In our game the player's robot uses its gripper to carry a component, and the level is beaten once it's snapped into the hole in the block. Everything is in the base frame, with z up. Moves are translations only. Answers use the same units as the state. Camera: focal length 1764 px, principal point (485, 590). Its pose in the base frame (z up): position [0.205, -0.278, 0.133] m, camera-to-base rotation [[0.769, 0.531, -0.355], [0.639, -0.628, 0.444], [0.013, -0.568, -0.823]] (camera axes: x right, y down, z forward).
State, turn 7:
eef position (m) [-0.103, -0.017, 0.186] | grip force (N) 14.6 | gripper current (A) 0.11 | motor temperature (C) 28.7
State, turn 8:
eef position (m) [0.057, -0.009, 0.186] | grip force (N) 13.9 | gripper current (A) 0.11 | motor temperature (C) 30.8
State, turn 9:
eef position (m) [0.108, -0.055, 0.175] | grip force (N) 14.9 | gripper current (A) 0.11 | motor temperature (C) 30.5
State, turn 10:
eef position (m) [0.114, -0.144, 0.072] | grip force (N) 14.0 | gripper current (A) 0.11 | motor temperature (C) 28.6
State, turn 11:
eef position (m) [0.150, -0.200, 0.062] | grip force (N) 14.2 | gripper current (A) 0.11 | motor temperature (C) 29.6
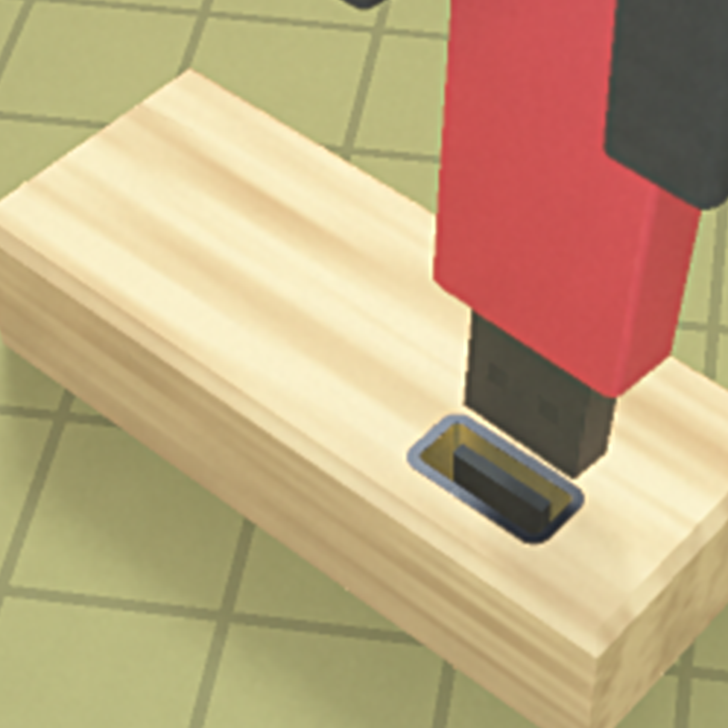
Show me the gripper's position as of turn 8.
[0.057, -0.009, 0.186]
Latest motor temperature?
29.6 C
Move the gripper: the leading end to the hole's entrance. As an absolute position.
[0.148, -0.203, 0.057]
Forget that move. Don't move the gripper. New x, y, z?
[0.150, -0.200, 0.062]
